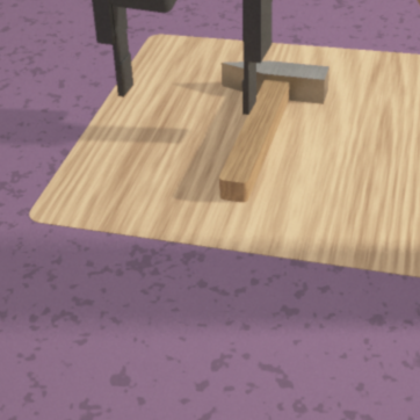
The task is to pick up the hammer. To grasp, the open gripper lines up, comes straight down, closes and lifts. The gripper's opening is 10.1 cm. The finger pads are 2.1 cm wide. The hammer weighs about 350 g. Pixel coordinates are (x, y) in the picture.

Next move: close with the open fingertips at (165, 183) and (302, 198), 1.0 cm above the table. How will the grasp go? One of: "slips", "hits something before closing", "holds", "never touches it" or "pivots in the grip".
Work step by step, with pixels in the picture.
Way in: clear.
The fingers overlap it by 0.8 cm from their tips.
Width at the pads: 2.1 cm
Once gripped, the pads press on it head-on.
Weight: about 350 g
Center of mass: (281, 85), 14.9 cm horizontally from the middle of where it's gripped
That's more twist than the pads can resist.
Answer: pivots in the grip
